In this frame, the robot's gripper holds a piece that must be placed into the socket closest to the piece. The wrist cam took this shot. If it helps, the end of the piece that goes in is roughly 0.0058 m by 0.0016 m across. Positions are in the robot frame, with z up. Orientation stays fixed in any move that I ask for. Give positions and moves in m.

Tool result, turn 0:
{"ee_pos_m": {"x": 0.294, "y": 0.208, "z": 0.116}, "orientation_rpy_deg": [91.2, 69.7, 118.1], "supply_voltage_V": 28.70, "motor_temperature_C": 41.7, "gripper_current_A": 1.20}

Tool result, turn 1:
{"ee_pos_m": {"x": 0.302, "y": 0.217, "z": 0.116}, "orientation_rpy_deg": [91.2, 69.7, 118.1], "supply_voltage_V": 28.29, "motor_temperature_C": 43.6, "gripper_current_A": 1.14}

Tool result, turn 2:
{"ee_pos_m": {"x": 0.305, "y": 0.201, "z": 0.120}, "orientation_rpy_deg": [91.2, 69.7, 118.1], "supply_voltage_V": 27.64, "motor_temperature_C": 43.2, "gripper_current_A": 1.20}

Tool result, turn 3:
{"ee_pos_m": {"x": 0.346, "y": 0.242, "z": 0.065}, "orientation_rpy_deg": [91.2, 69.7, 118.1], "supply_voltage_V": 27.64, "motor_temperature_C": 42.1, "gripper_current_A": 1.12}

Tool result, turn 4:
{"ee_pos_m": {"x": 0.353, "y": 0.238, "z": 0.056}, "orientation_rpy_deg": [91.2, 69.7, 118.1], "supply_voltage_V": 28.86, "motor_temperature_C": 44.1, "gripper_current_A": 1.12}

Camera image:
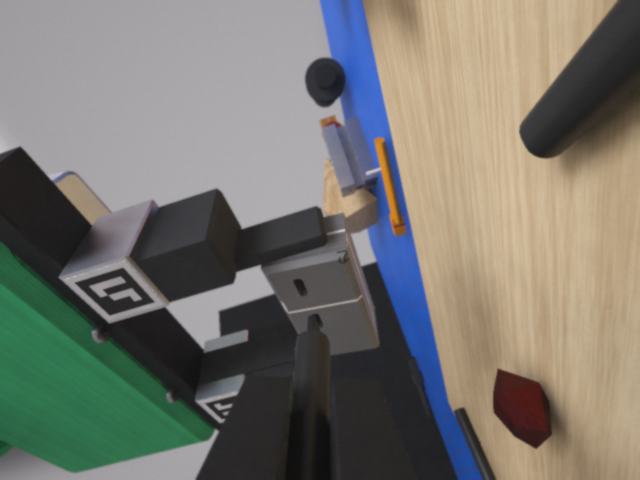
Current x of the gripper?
0.353
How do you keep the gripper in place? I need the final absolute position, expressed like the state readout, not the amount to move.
{"x": 0.353, "y": 0.238, "z": 0.056}
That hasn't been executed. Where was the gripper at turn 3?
{"x": 0.346, "y": 0.242, "z": 0.065}
